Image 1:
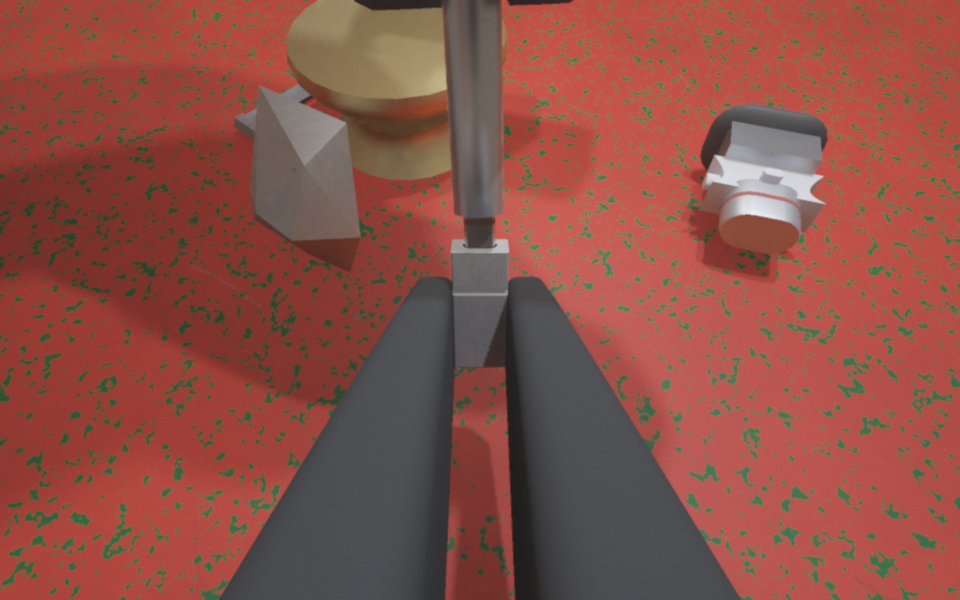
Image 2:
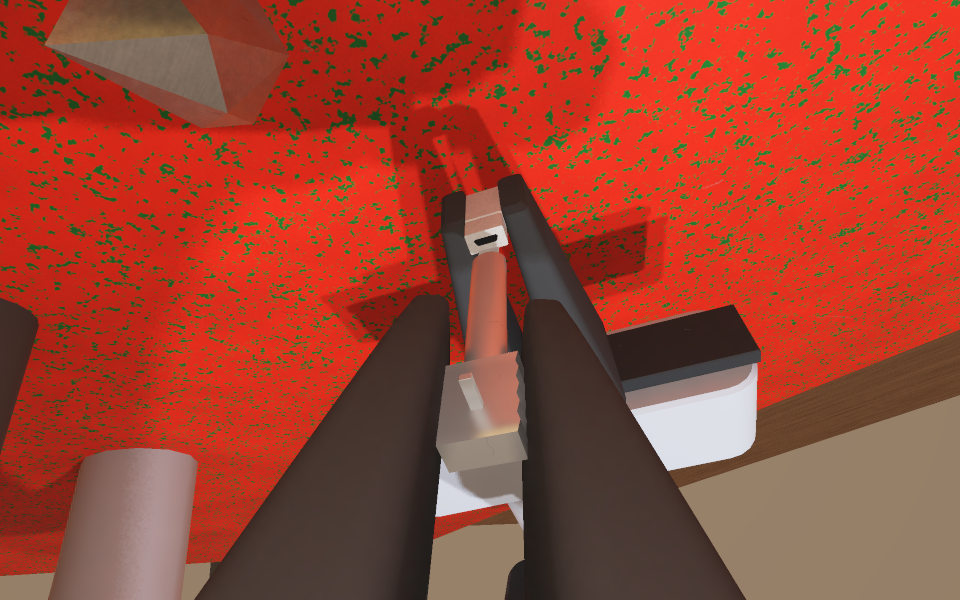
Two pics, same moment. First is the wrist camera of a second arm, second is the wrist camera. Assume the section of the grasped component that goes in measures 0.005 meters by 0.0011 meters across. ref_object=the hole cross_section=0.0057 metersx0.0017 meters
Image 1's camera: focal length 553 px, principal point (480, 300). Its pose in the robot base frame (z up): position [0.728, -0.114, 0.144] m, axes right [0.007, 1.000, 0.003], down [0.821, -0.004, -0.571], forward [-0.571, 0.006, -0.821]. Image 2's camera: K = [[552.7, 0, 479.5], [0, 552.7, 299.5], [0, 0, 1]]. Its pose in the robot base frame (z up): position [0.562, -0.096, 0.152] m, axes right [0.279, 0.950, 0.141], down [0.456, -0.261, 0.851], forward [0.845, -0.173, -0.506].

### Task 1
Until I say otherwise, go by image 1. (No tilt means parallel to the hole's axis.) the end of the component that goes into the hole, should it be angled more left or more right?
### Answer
left

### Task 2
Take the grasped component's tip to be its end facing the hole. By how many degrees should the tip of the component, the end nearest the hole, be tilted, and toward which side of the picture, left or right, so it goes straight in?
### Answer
1.9° to the left

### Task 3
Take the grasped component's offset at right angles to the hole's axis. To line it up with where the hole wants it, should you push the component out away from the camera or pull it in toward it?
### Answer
Push out

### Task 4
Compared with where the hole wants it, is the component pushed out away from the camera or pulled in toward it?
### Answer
Pulled in

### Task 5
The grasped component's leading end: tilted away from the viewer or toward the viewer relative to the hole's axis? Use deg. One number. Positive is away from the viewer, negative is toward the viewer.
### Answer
-1.3
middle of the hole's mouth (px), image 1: (480, 245)
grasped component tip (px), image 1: (480, 246)
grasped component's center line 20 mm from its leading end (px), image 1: (475, 119)
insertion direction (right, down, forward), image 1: [0.00, 0.87, 0.49]
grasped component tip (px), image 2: (489, 250)
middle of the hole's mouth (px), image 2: (486, 240)
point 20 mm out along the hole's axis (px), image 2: (487, 286)
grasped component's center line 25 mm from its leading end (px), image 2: (487, 310)
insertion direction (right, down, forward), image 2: [-0.01, -0.57, 0.82]
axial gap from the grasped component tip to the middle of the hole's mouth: 0.9 mm
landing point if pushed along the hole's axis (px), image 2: (489, 248)
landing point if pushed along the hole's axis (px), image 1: (480, 251)
